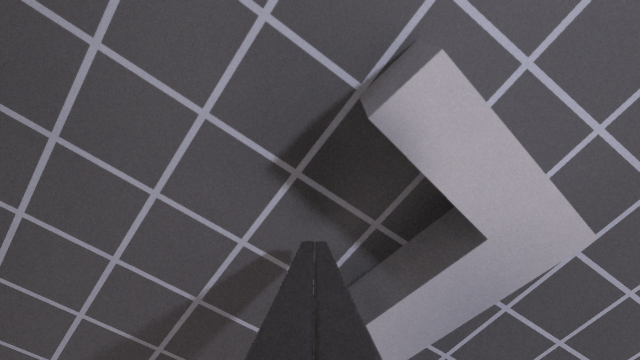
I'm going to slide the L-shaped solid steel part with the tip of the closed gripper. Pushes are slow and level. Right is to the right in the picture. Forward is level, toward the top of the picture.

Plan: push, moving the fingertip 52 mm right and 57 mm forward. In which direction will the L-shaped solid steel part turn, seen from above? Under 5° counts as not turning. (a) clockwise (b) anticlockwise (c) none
a

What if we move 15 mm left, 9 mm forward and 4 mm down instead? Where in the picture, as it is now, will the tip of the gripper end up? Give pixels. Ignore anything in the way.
[269, 219]
